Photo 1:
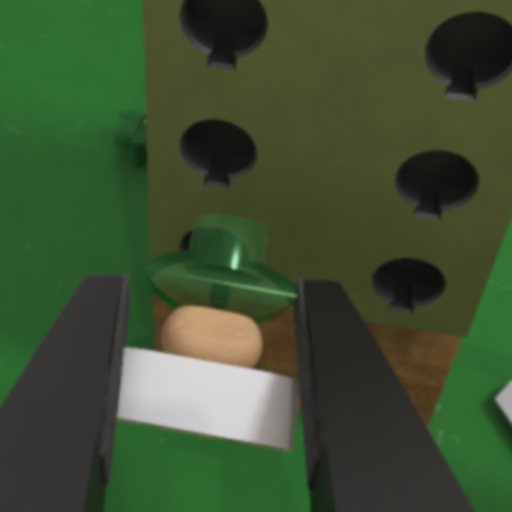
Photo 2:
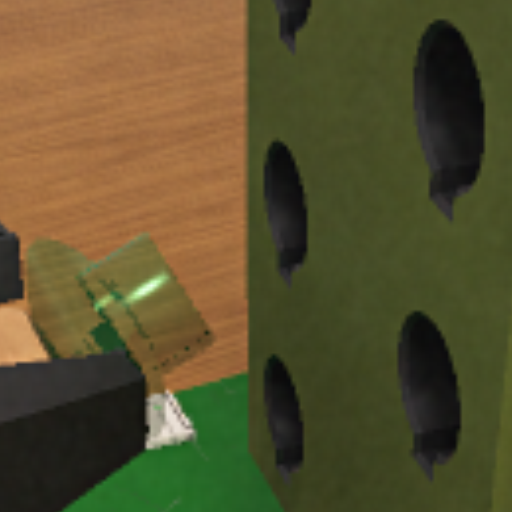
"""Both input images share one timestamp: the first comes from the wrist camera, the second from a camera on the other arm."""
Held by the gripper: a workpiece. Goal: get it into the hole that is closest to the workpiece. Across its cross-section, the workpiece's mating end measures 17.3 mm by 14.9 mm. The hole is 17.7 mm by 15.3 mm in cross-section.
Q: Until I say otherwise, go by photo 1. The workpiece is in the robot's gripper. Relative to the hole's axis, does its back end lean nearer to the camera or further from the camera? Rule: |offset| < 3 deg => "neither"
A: further

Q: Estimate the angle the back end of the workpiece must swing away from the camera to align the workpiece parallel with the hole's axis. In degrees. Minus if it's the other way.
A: -27

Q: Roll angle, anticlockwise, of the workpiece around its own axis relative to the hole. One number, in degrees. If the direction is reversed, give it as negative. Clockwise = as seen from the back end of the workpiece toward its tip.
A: -5

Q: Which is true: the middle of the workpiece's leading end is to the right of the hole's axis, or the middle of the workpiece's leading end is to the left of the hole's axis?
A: right

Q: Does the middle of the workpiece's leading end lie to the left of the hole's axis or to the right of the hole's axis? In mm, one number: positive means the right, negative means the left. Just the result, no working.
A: 7

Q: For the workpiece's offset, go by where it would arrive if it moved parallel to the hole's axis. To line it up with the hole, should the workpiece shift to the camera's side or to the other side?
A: the camera's side

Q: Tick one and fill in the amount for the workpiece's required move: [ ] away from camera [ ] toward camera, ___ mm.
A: Toward camera, 4 mm
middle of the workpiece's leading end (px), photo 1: [231, 225]
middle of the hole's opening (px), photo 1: [218, 150]
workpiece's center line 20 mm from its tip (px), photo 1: [214, 325]
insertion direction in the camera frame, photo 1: [0.17, -0.61, 0.77]
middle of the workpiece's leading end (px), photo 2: [179, 282]
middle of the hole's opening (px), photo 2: [285, 206]
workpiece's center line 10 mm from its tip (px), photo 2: [112, 325]
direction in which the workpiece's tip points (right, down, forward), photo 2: [0.84, -0.54, 0.01]
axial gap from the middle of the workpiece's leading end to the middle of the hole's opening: 16 mm
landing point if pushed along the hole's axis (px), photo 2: [300, 263]
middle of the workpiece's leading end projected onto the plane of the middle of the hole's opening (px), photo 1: [243, 172]

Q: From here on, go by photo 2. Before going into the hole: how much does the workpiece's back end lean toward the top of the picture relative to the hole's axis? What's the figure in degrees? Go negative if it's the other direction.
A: -24

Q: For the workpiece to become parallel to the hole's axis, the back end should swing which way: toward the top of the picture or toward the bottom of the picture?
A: up
